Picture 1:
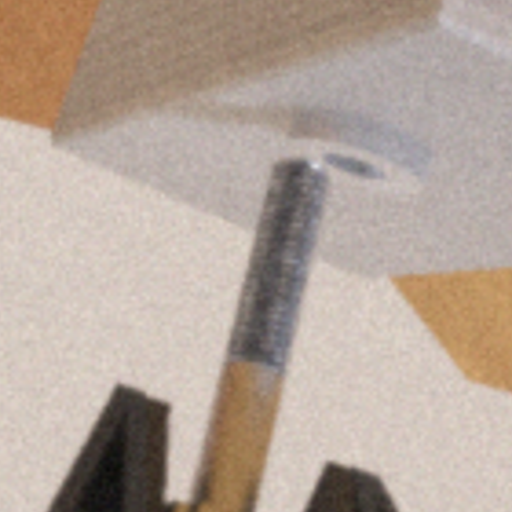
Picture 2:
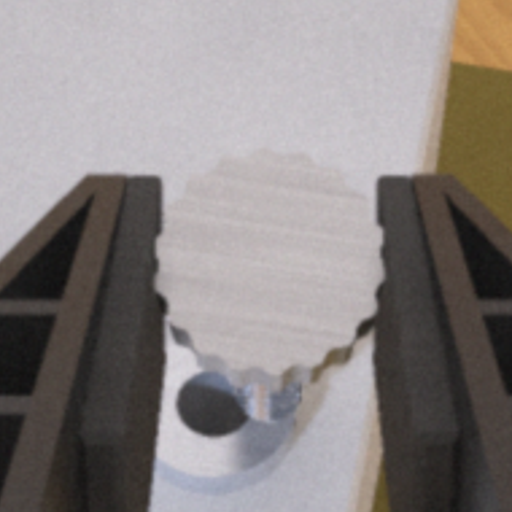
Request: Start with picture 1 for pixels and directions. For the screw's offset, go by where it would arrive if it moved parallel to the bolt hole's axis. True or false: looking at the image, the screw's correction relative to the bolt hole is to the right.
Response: True

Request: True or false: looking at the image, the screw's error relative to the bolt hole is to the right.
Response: False

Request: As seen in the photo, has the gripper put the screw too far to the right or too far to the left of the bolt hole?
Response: It has put it too far to the left.

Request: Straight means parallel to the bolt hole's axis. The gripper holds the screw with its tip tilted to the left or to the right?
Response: The tip is tilted to the left.

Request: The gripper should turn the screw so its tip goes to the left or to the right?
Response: So the tip goes to the right.

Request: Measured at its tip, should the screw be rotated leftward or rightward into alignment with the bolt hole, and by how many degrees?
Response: Rightward, 4°

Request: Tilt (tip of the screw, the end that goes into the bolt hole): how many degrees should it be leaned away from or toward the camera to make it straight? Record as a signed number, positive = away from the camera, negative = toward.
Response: -18°

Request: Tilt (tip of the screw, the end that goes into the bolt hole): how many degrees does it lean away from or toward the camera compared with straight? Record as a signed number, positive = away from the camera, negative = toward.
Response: 18°

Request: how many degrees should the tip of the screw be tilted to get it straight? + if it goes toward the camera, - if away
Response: +18°

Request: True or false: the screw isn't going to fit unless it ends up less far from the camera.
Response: False

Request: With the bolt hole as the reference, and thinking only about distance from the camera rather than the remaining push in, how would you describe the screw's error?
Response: Closer to the camera than the target
